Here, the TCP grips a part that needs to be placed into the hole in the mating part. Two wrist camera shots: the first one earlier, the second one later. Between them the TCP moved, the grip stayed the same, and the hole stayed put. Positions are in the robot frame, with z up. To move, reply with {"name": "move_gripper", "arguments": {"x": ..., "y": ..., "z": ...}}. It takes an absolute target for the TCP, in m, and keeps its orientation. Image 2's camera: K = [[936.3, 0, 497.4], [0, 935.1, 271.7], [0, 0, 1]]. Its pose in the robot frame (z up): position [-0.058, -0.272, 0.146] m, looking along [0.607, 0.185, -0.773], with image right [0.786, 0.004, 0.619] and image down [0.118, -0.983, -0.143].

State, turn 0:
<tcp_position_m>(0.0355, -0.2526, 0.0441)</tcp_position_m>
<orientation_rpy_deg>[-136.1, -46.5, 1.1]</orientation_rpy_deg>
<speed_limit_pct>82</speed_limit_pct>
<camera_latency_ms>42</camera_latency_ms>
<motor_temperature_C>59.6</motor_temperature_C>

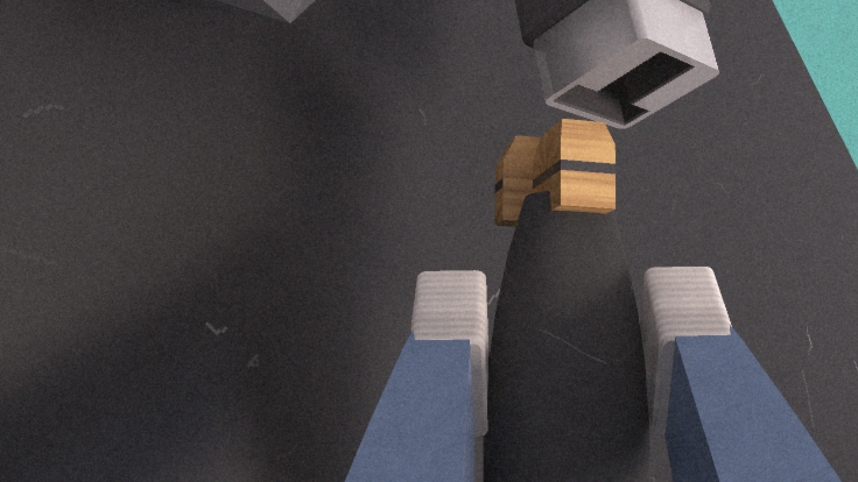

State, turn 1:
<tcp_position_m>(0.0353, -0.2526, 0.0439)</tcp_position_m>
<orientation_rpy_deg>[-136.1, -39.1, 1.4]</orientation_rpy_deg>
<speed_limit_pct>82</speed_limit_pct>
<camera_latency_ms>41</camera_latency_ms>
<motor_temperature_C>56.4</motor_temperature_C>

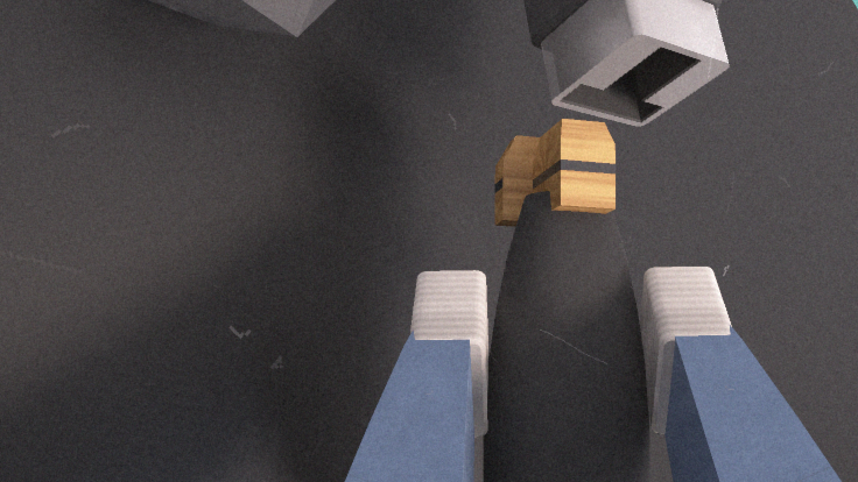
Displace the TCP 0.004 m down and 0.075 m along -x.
{"name": "move_gripper", "arguments": {"x": -0.0397, "y": -0.2526, "z": 0.0399}}
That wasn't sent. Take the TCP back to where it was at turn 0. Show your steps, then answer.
Now at (0.0353, -0.2526, 0.0439)
Move by (0.0002, 0.0000, 0.0002)
x: 0.0353 + 0.0002 = 0.0355
y: -0.2526 + 0.0000 = -0.2526
z: 0.0439 + 0.0002 = 0.0441
Answer: {"name": "move_gripper", "arguments": {"x": 0.0355, "y": -0.2526, "z": 0.0441}}
